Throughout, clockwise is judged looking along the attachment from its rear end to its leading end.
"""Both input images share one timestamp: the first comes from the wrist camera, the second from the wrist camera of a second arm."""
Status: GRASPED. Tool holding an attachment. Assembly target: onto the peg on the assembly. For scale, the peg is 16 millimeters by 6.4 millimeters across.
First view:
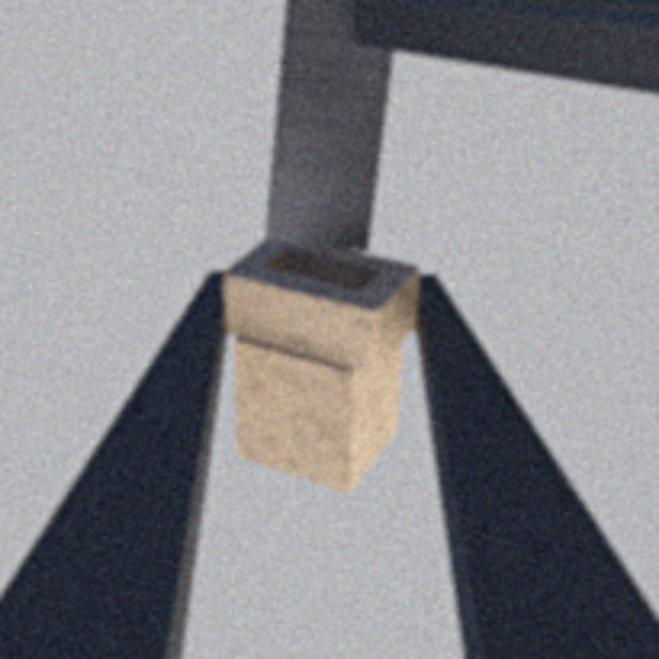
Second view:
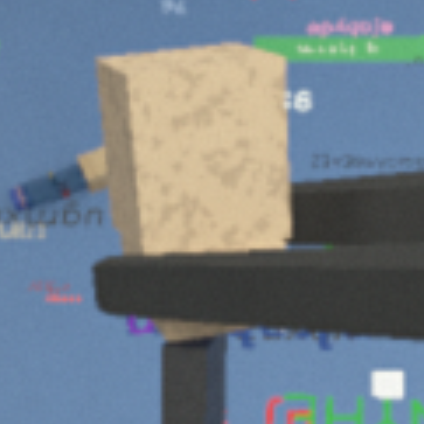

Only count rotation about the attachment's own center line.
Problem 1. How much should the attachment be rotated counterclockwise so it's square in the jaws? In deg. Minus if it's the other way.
-27

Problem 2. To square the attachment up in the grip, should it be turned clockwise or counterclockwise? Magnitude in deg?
27 degrees clockwise
